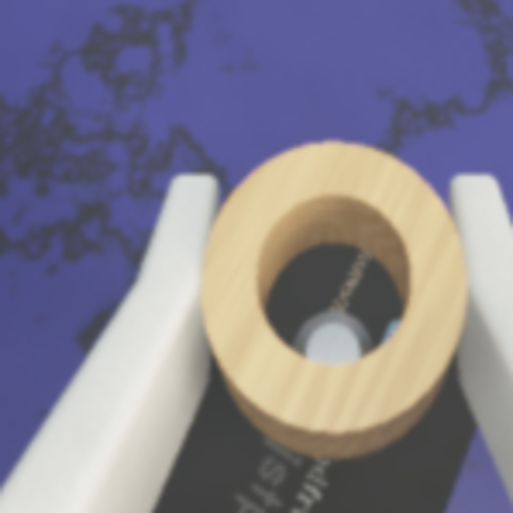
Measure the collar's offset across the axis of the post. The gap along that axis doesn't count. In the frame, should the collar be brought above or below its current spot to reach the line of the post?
Below
